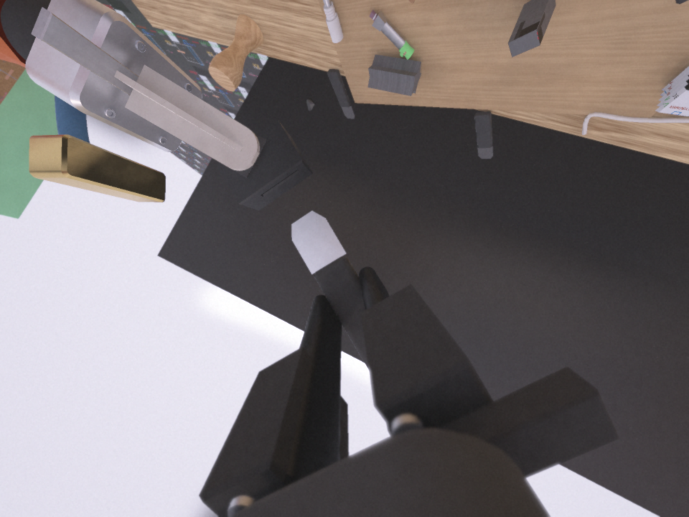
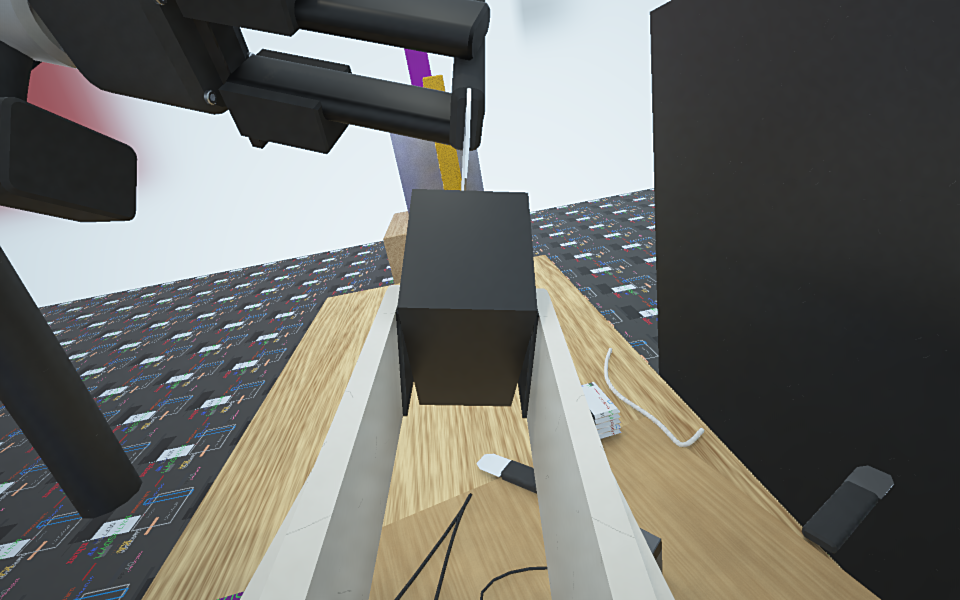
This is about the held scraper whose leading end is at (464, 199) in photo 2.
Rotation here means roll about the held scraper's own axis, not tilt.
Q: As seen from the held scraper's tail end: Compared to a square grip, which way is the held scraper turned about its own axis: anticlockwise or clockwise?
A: anticlockwise
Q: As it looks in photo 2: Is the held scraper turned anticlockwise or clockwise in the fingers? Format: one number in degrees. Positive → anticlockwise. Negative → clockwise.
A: -3
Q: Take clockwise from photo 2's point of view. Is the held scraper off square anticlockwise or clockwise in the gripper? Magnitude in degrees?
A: 3° clockwise
